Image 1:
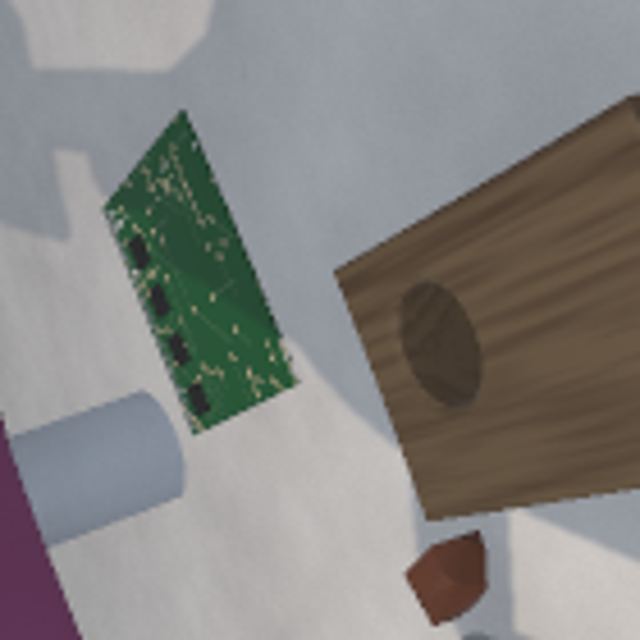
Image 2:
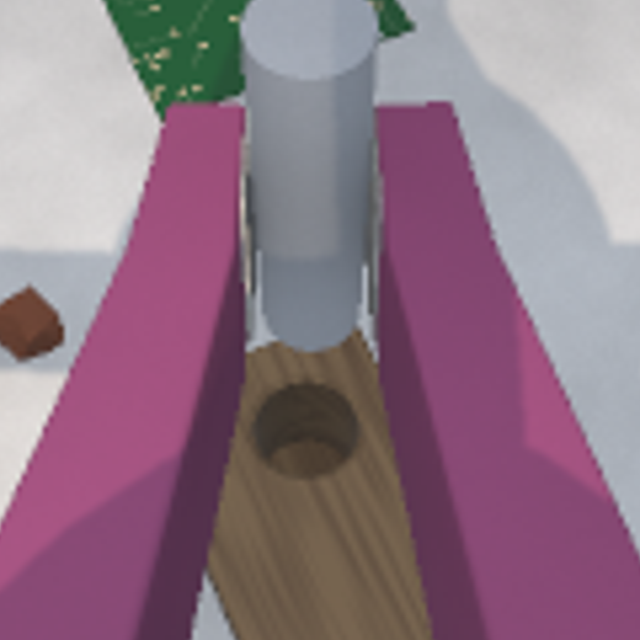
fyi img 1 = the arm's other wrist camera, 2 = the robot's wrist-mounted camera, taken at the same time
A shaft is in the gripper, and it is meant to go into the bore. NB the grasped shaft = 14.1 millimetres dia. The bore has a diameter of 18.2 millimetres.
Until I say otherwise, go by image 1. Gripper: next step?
It's lined up and straight, so guide it straight in.
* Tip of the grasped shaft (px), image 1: (157, 445)
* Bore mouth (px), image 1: (433, 346)
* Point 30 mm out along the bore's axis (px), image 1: (256, 417)
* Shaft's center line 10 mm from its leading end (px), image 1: (85, 471)
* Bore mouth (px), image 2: (306, 426)
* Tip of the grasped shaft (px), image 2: (311, 307)
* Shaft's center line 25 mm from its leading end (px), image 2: (310, 215)
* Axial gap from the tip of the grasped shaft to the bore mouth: 43.9 mm
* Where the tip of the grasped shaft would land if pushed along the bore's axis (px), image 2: (312, 422)
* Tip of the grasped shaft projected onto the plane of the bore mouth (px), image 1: (429, 339)
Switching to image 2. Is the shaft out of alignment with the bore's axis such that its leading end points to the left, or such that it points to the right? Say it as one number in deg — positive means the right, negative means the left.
0
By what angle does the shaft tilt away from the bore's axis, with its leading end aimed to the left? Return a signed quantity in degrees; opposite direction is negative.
0
